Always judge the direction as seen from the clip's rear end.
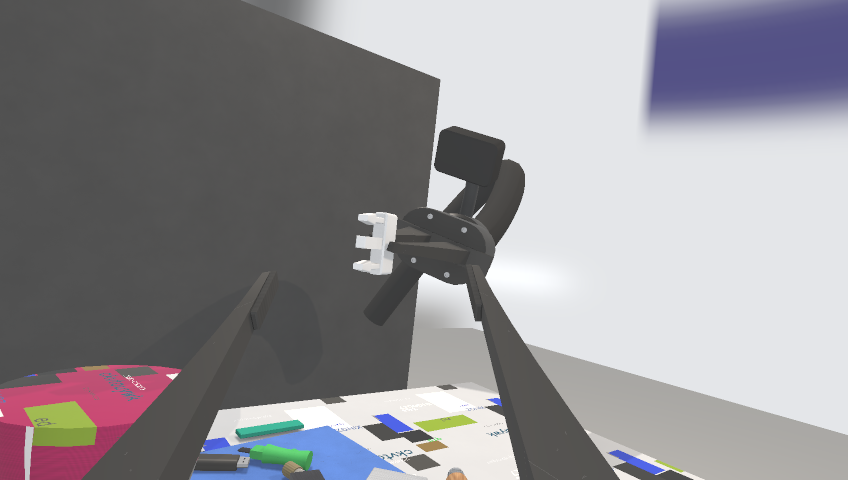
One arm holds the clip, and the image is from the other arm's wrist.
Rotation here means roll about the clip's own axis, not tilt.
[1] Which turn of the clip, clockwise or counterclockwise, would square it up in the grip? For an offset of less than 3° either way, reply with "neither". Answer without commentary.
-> Counterclockwise
